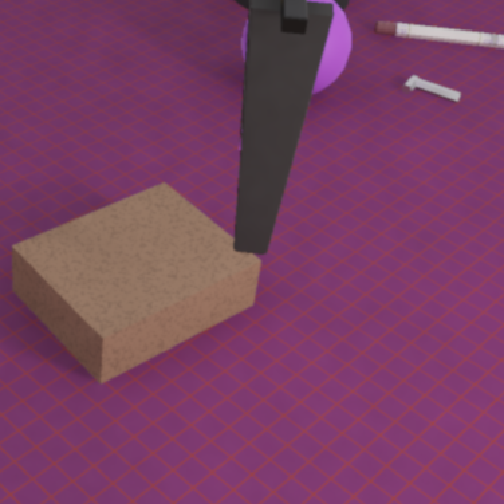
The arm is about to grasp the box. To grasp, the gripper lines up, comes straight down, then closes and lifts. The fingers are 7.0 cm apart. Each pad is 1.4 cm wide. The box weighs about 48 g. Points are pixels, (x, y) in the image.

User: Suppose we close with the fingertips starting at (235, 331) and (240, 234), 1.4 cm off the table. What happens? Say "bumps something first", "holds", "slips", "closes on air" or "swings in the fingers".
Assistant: slips
